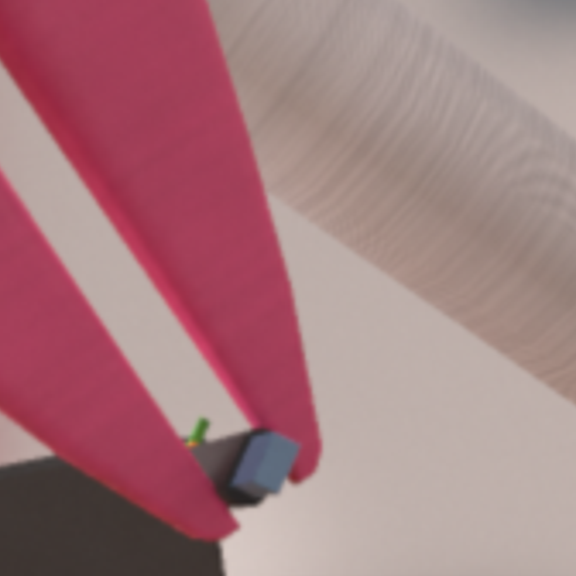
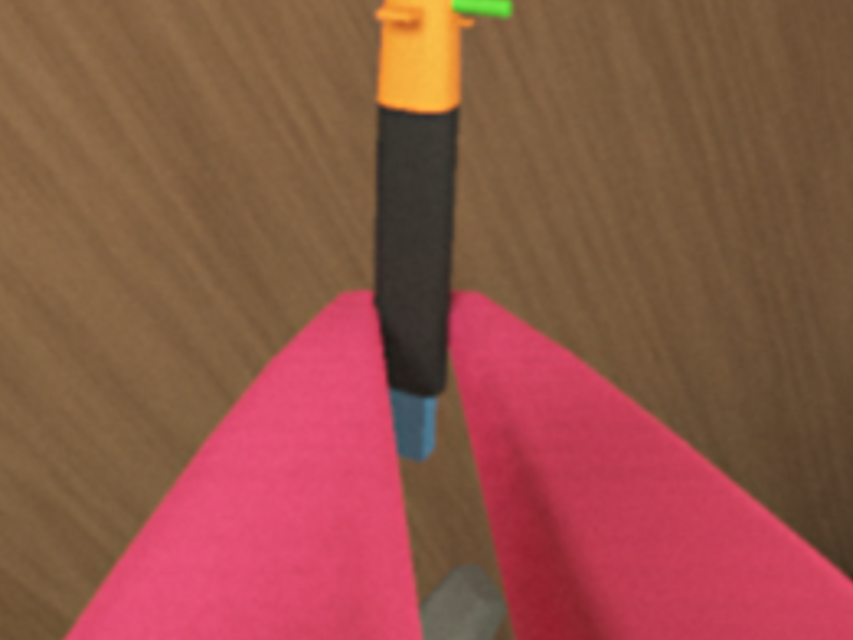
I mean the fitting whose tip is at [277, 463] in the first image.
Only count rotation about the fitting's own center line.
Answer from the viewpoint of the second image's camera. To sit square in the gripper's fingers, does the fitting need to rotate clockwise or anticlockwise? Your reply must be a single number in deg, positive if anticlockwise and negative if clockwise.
29.8
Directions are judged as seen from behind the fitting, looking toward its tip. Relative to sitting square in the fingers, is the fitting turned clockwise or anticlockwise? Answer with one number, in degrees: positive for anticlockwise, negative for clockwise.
-29.8
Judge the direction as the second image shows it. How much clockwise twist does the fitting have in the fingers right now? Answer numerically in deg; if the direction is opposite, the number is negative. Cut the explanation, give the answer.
29.8
